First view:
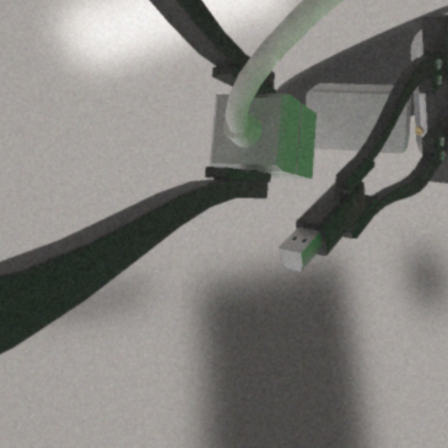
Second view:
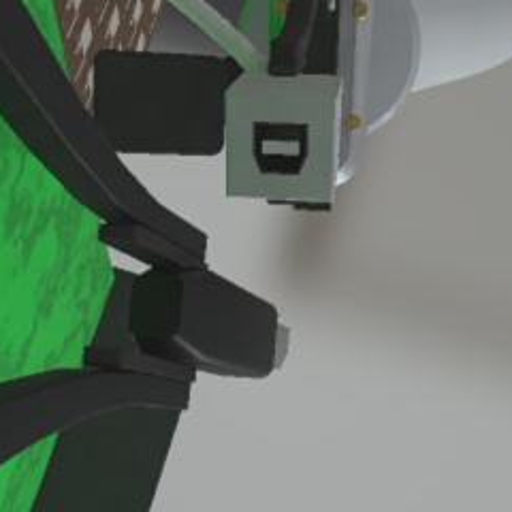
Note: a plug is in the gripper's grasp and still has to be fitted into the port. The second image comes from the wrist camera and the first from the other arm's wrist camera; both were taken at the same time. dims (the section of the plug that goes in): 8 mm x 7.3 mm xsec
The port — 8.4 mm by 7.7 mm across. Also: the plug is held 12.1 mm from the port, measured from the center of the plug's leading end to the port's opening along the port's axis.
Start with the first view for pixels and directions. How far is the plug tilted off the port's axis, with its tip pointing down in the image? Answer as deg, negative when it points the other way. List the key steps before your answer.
Tip at [291, 260]
30 mm back along its center line: [336, 210]
If it were straight, that would be at [320, 254]
The difference has a component of 46.1 px up in the image
At about 2.9 px/mm, that's 46.1 / 2.9 = 15.9 mm
Its tail end leans asin(15.9 / 30) = 32° that way, so its tip points down in the image
=> 32
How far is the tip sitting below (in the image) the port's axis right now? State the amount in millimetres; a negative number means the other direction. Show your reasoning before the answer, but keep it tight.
Tip at [291, 260], port at [282, 145]
Gap along the axis ≈ 12.1 mm
Pushed straight in, it lands at [276, 263]
Its miss has a component of 117.9 px down in the image
Scale that way ≈ 3.63 px/mm
Offset = 117.9 / 3.63 = 32.5 mm
=> 32.5
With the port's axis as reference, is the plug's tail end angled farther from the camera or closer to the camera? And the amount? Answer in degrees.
Closer, 13 deg
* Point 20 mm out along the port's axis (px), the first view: [305, 154]
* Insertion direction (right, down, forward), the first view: [-0.28, -0.14, -0.95]
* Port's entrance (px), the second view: [280, 148]
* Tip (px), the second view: [266, 348]
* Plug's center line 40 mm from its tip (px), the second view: [175, 312]
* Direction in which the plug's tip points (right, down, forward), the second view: [0.27, 0.14, 0.95]
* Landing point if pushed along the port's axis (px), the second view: [274, 319]
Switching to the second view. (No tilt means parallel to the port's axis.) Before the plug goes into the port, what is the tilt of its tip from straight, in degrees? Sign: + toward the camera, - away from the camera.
-28°
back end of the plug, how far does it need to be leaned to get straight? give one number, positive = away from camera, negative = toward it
+28°
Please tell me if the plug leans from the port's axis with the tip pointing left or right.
Right
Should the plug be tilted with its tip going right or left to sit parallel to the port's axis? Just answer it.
Left
